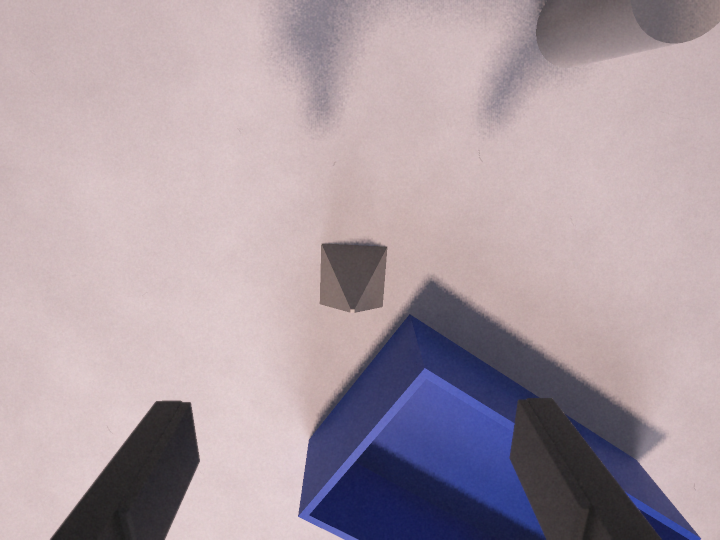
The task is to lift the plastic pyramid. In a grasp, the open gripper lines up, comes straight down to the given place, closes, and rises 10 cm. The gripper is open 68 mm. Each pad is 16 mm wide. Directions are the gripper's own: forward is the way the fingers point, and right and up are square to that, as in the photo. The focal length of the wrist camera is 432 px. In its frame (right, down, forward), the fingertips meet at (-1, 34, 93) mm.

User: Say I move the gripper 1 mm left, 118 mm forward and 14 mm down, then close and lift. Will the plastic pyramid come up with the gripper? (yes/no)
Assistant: yes
